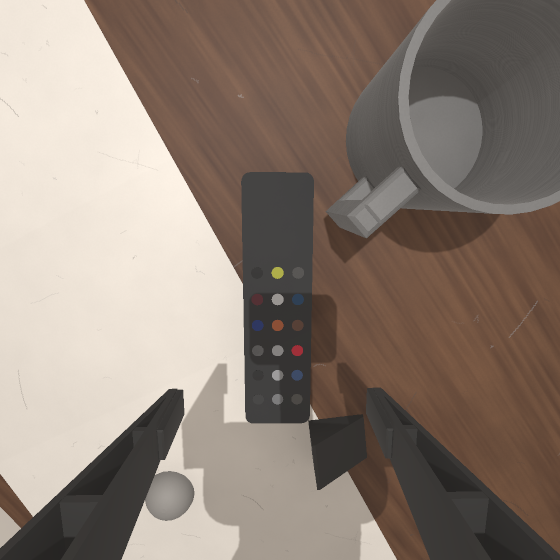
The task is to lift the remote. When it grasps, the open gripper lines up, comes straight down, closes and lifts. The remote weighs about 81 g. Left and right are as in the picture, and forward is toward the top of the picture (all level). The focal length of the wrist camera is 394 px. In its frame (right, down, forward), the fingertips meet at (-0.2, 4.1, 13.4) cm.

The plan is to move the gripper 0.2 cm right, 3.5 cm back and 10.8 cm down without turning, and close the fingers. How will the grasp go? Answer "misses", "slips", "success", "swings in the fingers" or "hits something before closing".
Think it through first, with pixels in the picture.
Open fingertips: (229, 366) and (328, 365)
Their height above the table: 1.1 cm
Way in: clear.
The fingers overlap it by 0.6 cm from their tips.
Width at the pads: 4.0 cm
Once gripped, the pads press on it head-on.
Weight: about 81 g
Center of mass: (277, 302), 4.2 cm horizontally from the middle of where it's gripped
The pads can hold that.
Answer: success
